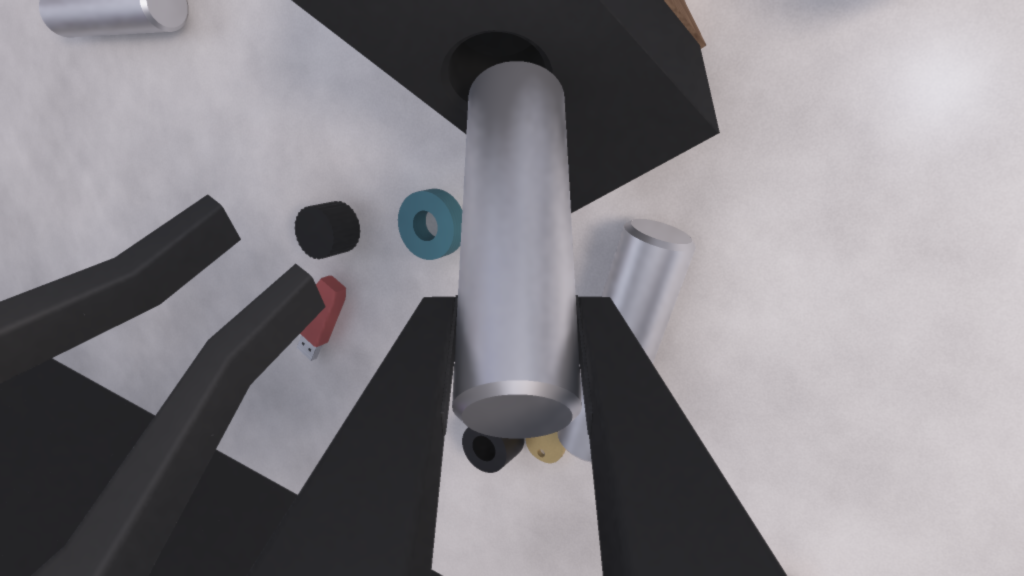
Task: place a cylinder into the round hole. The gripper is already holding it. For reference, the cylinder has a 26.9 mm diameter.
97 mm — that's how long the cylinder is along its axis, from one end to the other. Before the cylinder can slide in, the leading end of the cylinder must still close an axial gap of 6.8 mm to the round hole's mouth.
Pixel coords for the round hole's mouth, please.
[496, 78]

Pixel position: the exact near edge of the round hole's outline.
[496, 36]

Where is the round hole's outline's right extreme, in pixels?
[545, 79]

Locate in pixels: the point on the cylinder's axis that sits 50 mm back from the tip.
[516, 236]

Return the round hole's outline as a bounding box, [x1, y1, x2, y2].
[447, 36, 545, 115]

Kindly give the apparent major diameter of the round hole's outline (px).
98 px

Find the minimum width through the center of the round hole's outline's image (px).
78 px

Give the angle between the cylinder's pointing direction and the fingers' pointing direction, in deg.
23 degrees

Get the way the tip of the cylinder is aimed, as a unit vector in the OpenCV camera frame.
[0.00, -0.83, 0.55]

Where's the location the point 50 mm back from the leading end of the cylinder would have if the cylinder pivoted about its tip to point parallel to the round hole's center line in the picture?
[516, 236]

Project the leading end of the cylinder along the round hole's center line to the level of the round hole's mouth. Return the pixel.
[516, 79]

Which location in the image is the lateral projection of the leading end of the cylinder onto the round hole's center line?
[496, 94]

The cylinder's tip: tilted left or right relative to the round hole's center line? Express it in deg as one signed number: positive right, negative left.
0

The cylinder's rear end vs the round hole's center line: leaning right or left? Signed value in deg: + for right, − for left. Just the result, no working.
0

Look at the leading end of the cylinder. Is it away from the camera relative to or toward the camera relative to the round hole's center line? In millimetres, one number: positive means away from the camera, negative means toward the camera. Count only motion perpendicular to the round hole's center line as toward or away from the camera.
+0.3

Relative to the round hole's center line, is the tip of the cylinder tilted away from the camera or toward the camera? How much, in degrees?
0 degrees

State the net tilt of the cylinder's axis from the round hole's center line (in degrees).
0 degrees
